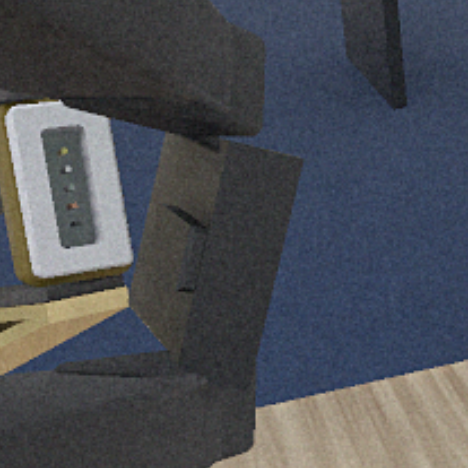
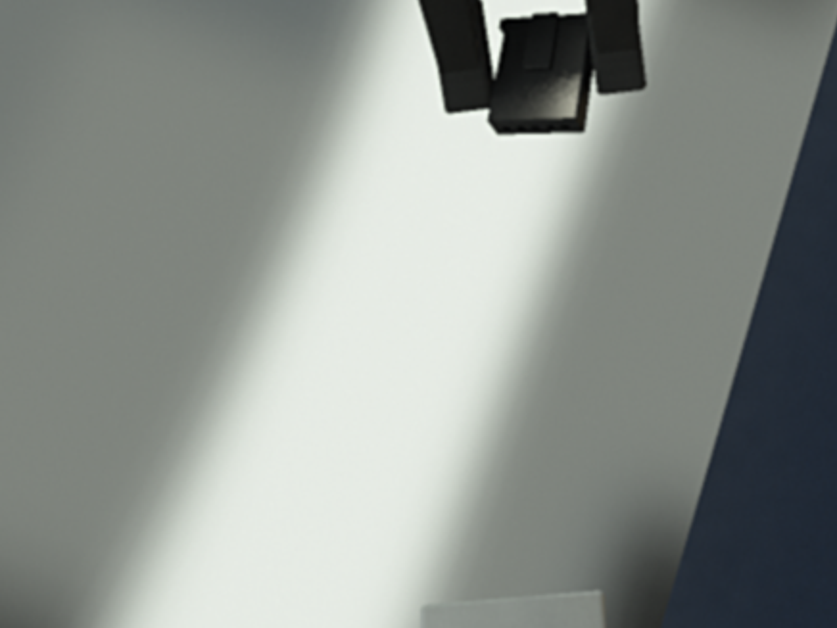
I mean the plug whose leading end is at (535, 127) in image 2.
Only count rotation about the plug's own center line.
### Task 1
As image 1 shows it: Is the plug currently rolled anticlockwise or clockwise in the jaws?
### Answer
Clockwise
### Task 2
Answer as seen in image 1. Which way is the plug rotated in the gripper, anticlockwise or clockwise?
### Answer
Clockwise
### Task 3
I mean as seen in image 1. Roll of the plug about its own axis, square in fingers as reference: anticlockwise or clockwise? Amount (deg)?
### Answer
Clockwise, 9°
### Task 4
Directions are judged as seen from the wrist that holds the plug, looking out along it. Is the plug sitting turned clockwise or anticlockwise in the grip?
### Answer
Clockwise
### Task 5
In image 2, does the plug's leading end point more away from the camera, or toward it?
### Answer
Toward
